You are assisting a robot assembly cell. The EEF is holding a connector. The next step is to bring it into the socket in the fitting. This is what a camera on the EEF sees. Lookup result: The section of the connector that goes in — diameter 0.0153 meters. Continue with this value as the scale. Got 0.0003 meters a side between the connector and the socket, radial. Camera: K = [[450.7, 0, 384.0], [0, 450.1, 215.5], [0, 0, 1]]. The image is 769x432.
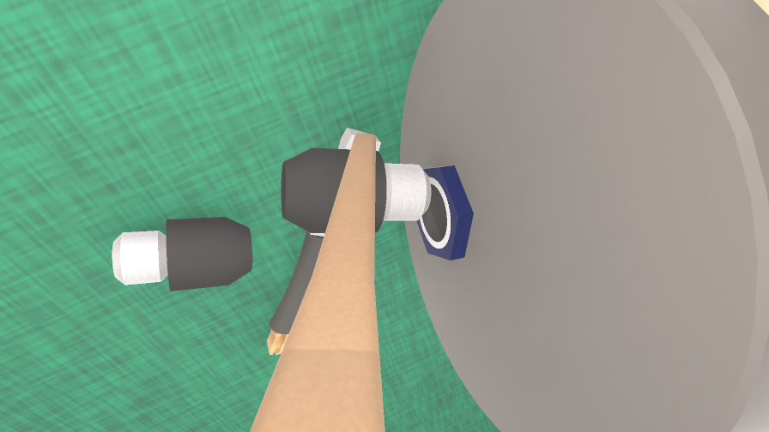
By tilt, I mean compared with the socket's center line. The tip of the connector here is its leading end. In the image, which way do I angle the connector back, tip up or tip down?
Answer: Tip up

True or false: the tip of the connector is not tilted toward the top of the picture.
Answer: True

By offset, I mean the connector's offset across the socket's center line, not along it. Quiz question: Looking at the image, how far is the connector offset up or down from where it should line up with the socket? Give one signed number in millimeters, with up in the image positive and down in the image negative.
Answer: +5.8 mm

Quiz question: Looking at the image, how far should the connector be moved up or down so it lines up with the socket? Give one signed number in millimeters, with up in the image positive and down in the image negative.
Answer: -5.8 mm

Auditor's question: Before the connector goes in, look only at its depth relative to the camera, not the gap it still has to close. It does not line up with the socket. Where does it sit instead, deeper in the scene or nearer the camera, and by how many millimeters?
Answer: Deeper in the scene, 2.0 mm

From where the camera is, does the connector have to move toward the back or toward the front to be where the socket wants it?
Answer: front
